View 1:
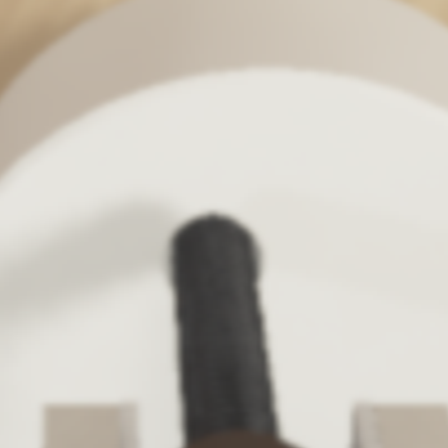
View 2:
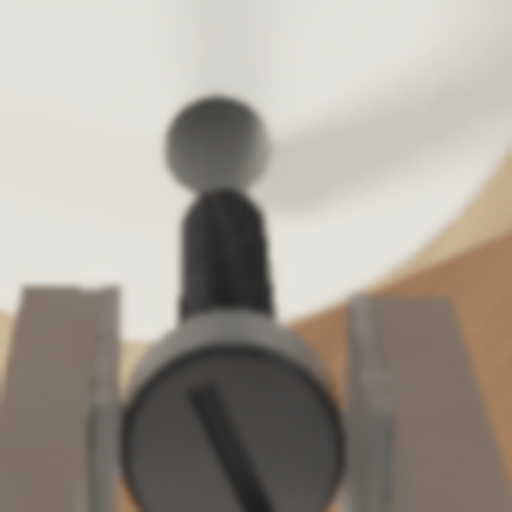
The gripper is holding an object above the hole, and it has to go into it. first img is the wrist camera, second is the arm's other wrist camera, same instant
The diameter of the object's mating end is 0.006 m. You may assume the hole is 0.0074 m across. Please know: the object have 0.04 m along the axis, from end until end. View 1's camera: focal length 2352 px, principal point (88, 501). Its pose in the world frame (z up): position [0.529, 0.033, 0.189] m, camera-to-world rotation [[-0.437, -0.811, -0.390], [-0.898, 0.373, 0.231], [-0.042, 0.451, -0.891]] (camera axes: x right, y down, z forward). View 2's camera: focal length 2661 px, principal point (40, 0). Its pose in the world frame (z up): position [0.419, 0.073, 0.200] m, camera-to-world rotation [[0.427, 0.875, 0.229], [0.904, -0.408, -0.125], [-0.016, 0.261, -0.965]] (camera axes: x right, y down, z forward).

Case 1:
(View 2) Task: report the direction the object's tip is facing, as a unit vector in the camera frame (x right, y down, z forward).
[0.06, -0.19, 0.98]

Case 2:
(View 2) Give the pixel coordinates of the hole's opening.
(217, 147)

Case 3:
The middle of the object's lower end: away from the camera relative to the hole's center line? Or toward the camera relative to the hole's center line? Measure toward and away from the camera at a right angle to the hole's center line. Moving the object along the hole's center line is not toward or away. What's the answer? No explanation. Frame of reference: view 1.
toward

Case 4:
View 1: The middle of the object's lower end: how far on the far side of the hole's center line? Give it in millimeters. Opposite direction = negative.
-3.5

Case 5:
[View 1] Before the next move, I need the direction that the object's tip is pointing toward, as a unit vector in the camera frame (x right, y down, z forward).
[0.00, -0.52, 0.86]

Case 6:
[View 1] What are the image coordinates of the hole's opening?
(213, 263)

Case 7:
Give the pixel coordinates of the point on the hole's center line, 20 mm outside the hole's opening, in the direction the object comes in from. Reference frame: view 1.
(214, 378)

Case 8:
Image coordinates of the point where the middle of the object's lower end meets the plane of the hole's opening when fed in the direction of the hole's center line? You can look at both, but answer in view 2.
(218, 197)

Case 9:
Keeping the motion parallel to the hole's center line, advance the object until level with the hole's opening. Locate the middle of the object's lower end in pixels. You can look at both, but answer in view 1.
(211, 216)

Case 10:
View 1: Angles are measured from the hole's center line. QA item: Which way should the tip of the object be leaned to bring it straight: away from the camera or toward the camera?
The tip should be leaned 4.3° away from the camera.

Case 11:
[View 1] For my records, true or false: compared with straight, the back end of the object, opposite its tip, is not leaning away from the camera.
False

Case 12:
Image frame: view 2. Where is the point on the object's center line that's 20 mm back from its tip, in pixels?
(227, 327)

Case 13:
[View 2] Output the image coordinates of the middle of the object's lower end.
(223, 230)

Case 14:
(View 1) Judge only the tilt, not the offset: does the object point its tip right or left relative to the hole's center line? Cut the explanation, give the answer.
left

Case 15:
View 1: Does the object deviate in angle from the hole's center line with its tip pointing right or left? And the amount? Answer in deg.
2.3° left

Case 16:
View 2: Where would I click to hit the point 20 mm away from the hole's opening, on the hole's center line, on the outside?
(233, 255)

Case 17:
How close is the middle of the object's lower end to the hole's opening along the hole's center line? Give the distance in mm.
6.4 mm

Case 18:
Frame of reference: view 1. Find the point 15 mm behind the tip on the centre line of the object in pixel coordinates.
(222, 352)

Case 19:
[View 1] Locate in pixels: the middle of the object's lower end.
(211, 249)

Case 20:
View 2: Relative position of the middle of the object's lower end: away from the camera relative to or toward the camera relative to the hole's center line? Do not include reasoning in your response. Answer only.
away

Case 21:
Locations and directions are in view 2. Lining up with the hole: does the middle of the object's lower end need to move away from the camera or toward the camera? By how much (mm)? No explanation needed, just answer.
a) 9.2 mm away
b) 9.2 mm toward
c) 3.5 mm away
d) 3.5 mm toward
d
